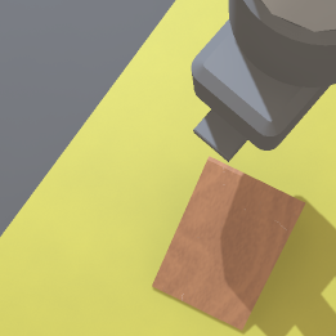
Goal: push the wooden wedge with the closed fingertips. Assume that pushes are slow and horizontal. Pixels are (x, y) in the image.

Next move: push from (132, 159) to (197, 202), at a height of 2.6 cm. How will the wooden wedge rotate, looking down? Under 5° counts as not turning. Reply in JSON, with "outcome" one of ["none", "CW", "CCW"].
{"outcome": "none"}
